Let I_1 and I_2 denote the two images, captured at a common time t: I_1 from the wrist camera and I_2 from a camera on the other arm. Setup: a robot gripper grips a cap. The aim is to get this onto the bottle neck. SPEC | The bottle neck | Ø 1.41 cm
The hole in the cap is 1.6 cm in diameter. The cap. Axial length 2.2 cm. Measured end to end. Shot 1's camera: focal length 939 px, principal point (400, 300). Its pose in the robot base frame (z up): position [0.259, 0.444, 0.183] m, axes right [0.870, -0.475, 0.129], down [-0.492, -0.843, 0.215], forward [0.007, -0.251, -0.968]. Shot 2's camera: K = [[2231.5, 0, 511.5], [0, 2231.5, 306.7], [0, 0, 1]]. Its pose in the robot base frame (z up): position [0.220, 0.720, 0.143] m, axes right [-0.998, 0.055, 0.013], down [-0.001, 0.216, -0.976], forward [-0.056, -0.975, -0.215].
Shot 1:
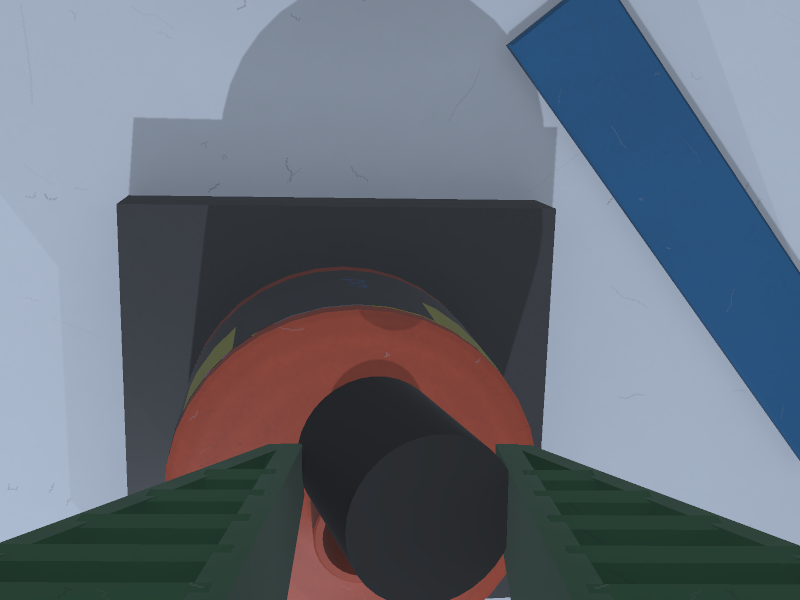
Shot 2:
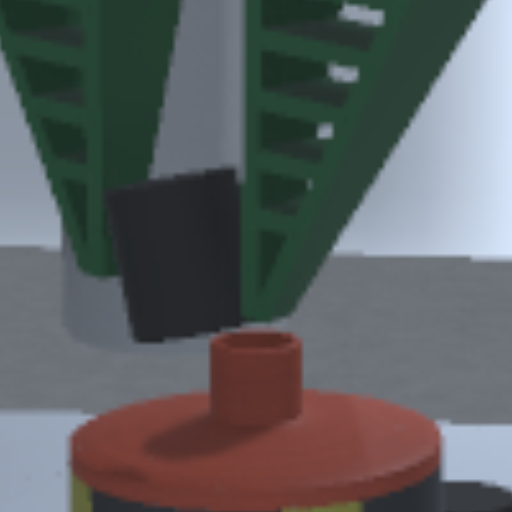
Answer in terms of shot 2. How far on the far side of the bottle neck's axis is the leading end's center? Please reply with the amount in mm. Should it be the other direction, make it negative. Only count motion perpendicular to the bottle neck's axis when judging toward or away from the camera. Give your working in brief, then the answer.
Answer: Shot 2: leading end at (199, 328), bottle neck at (255, 340)
Shot 1: leading end at (370, 449), bottle neck at (364, 537)
Let g be the gap along the axis, d the offset away from shot 2's camera, and s the offset to the right in shot 2
s ≈ -8.3 mm
In shot 2 it looks 1.8 mm out along the axis: 0.97 g + 0.23 d = 1.8
In shot 1 it looks -10.6 mm out along the axis: 0.46 g + 0.82 d + 0.34 s = -10.6
Solving: g = 4.7 mm, d = -12.1 mm
Answer: -12.1

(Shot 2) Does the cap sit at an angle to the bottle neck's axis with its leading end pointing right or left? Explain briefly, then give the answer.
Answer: Leading end at (199, 328)
20 mm back along its center line: (172, 194)
If it were straight, that would be at (196, 193)
The difference has a component of 24.3 px left
At about 6.97 px/mm, that's 24.3 / 6.97 = 3.5 mm
Its tail end leans asin(3.5 / 20) = 10° that way, so its leading end points right
Answer: right

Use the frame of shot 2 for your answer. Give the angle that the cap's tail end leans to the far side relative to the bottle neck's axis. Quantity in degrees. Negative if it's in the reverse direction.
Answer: 6
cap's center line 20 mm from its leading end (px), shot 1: (425, 512)
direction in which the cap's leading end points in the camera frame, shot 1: [-0.33, -0.20, 0.92]
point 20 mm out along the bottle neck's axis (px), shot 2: (254, 211)
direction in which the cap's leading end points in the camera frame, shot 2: [0.17, 0.98, 0.13]
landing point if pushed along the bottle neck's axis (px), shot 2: (199, 360)
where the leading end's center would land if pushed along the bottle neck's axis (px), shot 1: (367, 436)

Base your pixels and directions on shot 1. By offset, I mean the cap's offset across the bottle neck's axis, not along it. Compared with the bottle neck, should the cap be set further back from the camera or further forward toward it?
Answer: Further back

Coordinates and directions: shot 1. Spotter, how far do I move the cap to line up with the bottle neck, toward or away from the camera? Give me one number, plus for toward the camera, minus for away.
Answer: -14.3 mm
